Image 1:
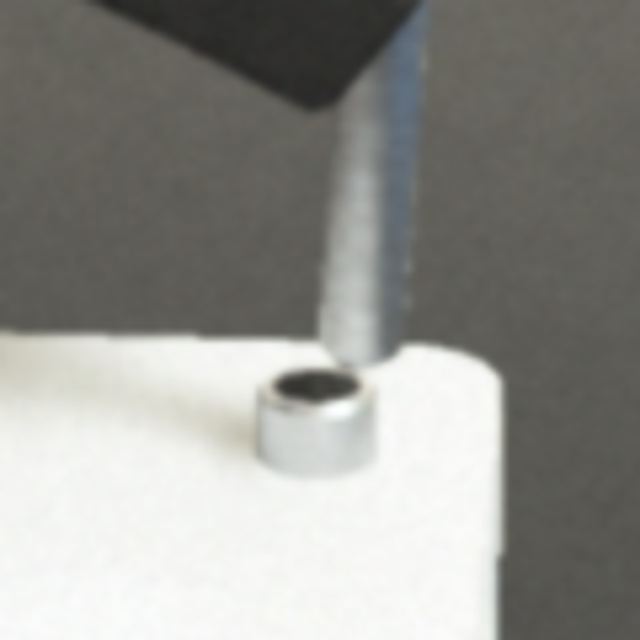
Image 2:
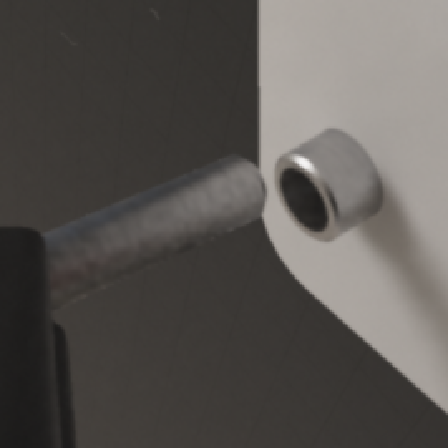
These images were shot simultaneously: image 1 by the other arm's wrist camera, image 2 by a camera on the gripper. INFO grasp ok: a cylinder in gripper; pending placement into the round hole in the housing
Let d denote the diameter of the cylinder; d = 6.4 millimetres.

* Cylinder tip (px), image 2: [253, 182]
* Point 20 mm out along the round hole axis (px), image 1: [314, 137]
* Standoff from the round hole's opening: 3.2 mm
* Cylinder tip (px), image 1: [360, 357]
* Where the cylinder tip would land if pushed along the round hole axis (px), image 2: [279, 167]
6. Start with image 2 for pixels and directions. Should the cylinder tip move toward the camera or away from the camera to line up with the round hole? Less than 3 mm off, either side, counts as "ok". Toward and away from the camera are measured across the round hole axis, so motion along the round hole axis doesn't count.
ok
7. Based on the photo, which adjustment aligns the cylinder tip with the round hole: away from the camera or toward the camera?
Toward
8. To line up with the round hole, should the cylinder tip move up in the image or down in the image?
Down
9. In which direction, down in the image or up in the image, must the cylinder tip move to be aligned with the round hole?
Down
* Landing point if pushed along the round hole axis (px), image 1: [360, 396]
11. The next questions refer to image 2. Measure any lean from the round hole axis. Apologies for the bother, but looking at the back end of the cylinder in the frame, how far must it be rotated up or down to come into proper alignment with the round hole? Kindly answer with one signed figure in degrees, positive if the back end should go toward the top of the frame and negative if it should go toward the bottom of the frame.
-5.9°
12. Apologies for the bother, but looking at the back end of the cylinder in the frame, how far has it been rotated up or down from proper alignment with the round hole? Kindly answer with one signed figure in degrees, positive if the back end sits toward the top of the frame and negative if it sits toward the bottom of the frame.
+5.9°
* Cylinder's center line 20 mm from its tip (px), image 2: [62, 266]
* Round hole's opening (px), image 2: [303, 200]
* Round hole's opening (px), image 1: [316, 386]
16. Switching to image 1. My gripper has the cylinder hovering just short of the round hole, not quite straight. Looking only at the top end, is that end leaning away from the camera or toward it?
Toward the camera.
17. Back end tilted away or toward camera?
toward
